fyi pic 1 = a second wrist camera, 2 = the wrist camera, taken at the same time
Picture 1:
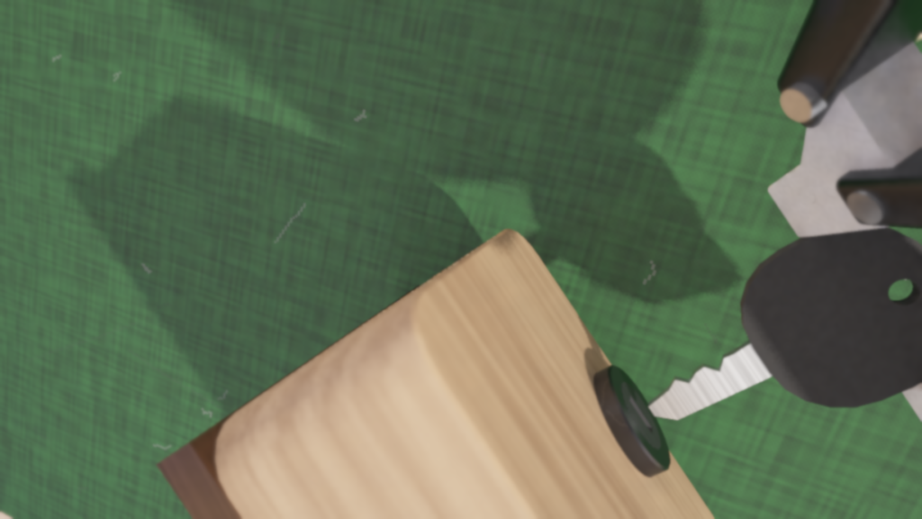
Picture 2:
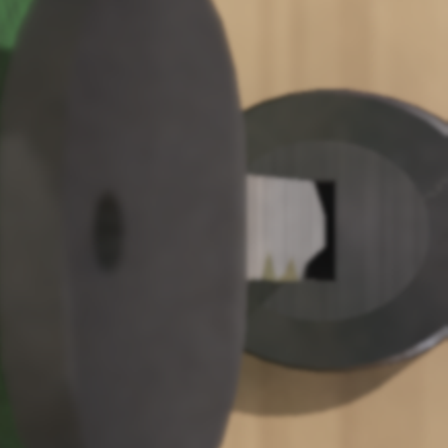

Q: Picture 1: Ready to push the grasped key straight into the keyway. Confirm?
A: Yes. It's lined up and straight, so push it straight in.
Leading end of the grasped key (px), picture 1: [651, 409]
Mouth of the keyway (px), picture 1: [640, 414]
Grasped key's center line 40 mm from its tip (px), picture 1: [885, 297]
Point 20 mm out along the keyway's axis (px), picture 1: [747, 363]
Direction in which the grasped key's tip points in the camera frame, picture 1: [-0.77, 0.52, 0.36]
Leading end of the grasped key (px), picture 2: [308, 231]
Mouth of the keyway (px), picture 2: [316, 230]
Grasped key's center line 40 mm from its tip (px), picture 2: [93, 232]
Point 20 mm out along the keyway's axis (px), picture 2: [231, 230]
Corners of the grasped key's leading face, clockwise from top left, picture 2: [292, 217], [323, 216], [323, 245], [292, 245]
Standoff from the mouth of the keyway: 2.2 mm
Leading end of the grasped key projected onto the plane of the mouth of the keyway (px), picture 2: [316, 231]
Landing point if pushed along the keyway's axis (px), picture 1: [640, 414]
